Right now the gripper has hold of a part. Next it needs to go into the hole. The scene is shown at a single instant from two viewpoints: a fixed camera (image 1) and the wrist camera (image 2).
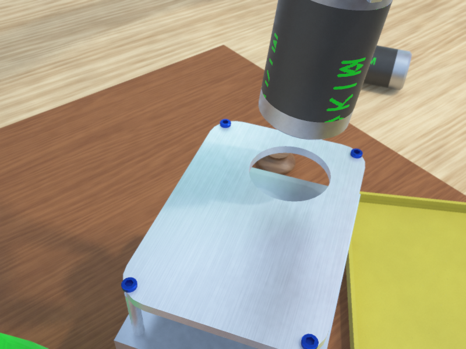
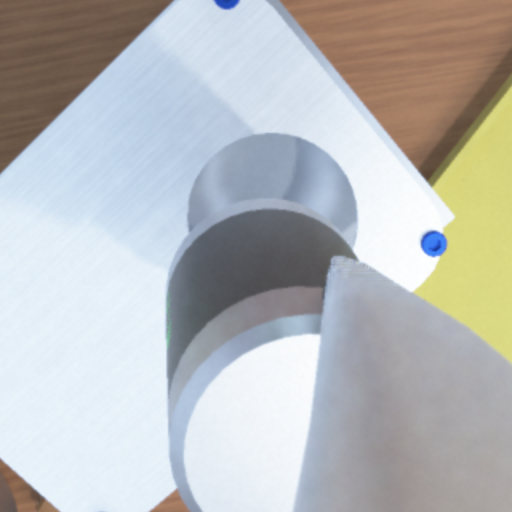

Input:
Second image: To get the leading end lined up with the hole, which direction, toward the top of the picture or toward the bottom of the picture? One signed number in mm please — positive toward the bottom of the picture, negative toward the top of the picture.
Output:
-6
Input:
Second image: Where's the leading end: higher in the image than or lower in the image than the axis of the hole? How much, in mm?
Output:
lower, 6 mm
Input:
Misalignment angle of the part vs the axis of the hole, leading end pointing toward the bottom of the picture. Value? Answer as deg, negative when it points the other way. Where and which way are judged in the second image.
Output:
-3
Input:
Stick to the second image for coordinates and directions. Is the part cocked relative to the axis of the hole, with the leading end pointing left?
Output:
yes
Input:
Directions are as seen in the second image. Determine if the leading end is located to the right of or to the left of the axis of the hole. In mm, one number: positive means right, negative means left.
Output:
-2
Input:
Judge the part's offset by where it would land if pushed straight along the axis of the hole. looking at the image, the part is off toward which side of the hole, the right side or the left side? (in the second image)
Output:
the left side
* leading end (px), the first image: (302, 114)
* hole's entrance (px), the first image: (289, 172)
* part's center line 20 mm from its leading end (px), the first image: (314, 72)
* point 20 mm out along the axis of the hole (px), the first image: (294, 139)
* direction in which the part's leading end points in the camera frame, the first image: [-0.12, 0.73, 0.68]
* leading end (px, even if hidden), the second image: (263, 293)
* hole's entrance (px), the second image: (272, 222)
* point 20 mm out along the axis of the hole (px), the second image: (273, 242)
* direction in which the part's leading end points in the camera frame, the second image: [-0.13, -0.45, 0.88]
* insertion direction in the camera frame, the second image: [-0.04, -0.41, 0.91]
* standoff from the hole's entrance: 38 mm
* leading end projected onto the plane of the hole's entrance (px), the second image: (263, 248)
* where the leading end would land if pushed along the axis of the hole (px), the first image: (292, 181)
